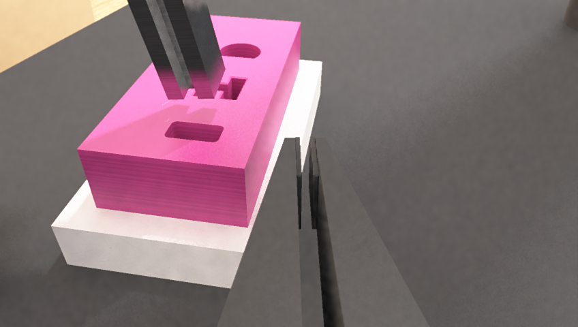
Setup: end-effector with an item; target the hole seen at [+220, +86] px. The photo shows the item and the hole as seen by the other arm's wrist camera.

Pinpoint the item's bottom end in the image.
(197, 84)

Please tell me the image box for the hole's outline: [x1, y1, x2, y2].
[192, 74, 246, 99]

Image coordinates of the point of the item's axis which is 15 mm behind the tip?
(182, 40)

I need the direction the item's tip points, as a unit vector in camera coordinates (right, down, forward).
[0.14, 0.68, 0.71]

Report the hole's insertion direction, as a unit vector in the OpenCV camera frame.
[-0.01, 0.78, 0.62]

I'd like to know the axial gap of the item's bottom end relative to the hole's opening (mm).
10.2

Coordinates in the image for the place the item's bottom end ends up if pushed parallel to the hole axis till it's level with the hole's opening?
(201, 113)

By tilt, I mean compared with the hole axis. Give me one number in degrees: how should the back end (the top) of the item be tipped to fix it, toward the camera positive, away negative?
-6°

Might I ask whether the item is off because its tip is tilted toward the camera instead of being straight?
No

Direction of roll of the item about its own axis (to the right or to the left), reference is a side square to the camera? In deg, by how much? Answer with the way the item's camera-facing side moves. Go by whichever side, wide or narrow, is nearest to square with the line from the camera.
27° left

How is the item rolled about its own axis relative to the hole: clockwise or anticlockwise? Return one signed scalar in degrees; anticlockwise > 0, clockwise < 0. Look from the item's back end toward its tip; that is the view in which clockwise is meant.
1

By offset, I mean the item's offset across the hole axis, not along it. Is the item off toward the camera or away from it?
toward

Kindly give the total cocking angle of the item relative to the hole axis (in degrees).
12
